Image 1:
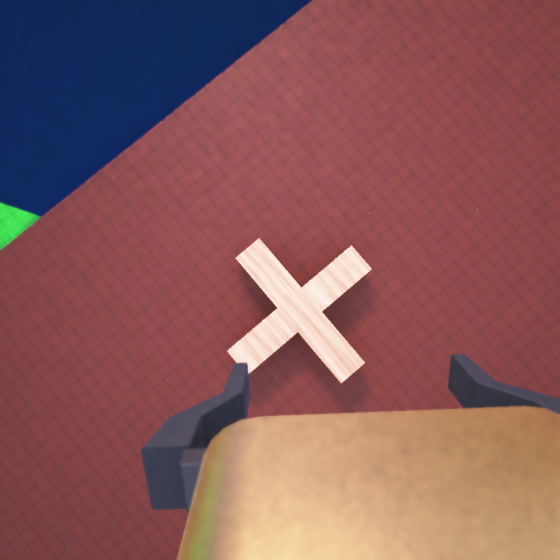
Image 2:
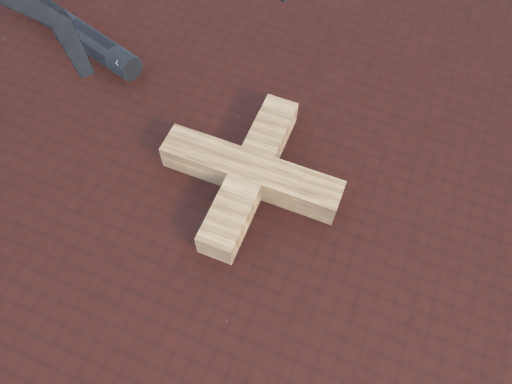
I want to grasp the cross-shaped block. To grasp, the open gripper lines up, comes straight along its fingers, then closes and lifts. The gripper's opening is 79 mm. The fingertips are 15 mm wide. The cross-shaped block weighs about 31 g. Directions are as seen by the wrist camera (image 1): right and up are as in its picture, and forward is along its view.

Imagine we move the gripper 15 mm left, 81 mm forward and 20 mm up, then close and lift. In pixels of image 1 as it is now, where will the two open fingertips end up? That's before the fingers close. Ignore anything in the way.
(234, 311) and (364, 306)

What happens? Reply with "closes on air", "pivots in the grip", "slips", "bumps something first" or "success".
success

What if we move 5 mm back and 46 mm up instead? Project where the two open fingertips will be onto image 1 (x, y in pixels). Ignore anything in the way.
(247, 261) and (455, 252)

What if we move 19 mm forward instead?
(252, 368) and (430, 361)

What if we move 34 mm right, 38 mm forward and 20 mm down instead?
(323, 400) and (482, 394)

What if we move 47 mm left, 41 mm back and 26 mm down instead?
(75, 506) and (350, 495)
